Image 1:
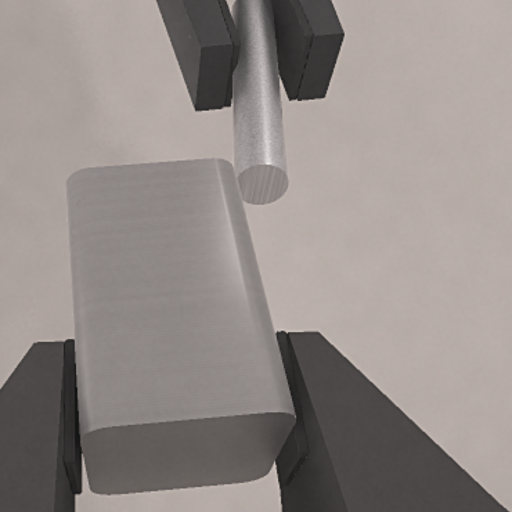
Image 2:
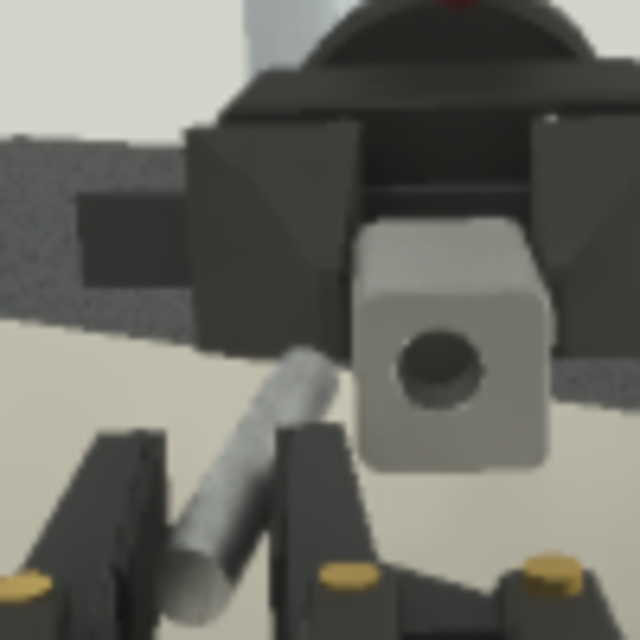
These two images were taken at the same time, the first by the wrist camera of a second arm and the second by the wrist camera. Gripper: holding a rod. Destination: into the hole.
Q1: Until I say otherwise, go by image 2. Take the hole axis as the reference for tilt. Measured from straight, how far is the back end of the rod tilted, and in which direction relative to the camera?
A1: 5°, away from the camera

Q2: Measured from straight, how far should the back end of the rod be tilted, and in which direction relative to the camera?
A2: 5°, toward the camera

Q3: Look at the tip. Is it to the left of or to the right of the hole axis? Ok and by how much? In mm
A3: Left, 16.2 mm

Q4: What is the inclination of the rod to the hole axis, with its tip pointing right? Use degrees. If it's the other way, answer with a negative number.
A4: 10

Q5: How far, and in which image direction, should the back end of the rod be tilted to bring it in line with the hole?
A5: 10° to the right

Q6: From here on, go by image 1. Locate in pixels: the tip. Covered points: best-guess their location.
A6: (261, 185)

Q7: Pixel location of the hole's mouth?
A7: (159, 209)

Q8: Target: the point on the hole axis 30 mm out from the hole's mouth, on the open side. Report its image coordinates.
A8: (139, 81)

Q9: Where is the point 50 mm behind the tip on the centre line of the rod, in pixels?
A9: (252, 14)

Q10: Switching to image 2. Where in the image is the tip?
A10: (305, 380)

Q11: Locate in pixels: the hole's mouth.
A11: (439, 372)

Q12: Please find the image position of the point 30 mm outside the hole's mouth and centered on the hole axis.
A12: (450, 457)

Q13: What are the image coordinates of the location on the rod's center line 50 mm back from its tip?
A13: (190, 582)

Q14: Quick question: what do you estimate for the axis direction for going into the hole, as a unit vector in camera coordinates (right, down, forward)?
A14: [0.03, -0.30, 0.95]

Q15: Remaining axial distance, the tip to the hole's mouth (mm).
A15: 3.0 mm

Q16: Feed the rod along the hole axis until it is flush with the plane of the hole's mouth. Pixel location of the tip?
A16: (306, 373)

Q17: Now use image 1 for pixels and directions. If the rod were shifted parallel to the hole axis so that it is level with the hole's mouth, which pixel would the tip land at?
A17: (265, 199)

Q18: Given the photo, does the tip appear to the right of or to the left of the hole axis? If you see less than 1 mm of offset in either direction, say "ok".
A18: Right

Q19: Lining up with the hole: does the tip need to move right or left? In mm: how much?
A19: Left, 15.8 mm

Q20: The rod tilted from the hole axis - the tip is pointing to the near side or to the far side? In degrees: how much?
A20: Near side, 7°

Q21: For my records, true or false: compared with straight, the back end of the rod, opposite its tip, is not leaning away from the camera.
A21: False
